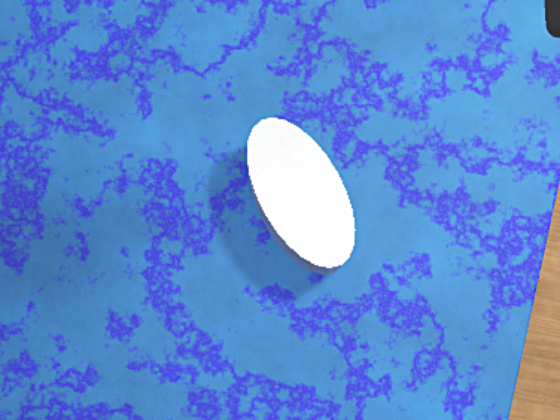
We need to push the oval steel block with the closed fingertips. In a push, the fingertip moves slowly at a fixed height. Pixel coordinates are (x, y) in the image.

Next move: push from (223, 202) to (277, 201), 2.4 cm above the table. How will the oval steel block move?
It slides along with almost no turn.
